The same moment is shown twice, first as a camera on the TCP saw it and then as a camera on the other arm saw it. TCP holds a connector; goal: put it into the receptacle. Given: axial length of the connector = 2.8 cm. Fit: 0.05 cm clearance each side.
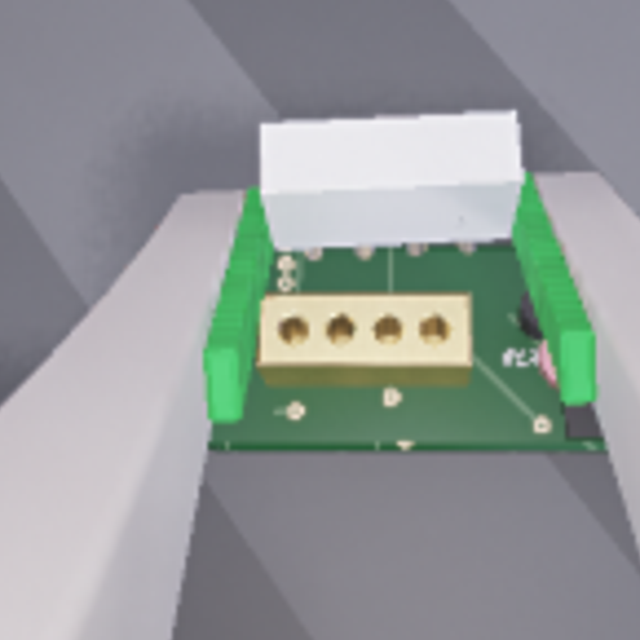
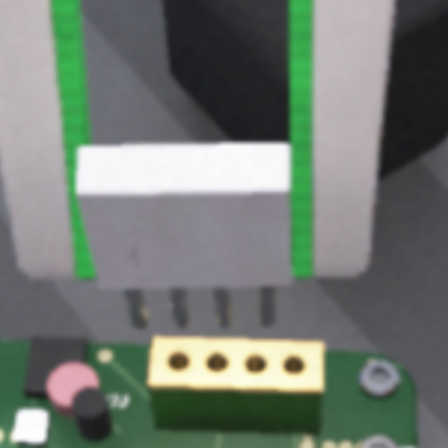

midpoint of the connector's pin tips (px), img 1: [390, 246]
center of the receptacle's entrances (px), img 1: [363, 328]
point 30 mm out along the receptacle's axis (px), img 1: [352, 254]
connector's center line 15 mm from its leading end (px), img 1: [390, 199]
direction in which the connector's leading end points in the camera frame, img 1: [0.03, 0.45, 0.89]
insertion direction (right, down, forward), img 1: [0.04, 0.44, 0.90]
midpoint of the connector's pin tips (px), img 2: [203, 321]
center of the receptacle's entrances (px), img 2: [236, 362]
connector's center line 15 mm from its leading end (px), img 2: [193, 244]
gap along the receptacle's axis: 16.0 mm
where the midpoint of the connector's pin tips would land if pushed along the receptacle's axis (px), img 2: [210, 391]
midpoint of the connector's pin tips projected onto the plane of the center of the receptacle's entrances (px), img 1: [392, 286]
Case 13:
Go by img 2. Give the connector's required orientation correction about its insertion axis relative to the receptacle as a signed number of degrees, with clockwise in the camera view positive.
3°
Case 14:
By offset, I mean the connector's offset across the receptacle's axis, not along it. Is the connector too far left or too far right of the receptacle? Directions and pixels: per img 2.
left
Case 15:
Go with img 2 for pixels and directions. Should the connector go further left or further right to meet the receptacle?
right
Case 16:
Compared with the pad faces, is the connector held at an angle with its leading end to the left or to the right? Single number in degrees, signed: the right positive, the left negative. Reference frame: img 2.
1
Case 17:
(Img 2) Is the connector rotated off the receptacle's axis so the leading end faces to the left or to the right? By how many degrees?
right, 1°
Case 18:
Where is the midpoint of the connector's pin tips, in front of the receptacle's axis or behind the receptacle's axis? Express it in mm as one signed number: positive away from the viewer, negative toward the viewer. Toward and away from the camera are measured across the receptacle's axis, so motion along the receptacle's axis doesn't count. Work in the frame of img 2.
-4.1
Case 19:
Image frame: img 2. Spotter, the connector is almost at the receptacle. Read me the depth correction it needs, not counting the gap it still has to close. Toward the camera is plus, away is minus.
-4.1 mm
